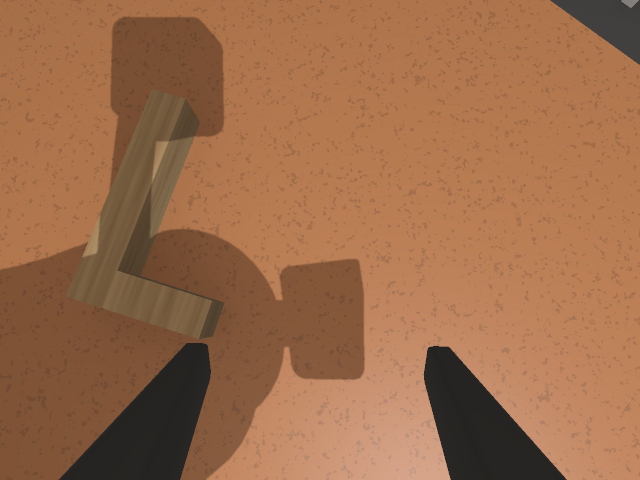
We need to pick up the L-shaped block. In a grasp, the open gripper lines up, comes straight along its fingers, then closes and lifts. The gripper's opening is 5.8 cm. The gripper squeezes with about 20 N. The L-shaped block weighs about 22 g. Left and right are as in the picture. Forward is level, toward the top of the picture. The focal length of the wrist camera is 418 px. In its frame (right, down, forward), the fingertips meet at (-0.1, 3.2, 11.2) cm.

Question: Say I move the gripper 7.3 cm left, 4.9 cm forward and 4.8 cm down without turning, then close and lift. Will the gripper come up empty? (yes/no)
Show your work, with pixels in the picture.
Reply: Open fingertips: (62, 221) and (207, 223)
Their height above the table: 1.0 cm
Way in: clear.
The fingers overlap it by 1.7 cm from their tips.
Width at the pads: 1.8 cm
Once gripped, the pads press on it head-on.
Weight: about 22 g
Center of mass: (147, 230)
The pads can hold that.
Answer: no

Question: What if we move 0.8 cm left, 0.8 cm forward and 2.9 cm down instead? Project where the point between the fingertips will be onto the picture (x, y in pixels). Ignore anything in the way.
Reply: (295, 328)

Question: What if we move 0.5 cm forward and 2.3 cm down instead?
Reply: (317, 338)

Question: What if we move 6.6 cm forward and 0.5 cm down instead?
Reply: (317, 136)
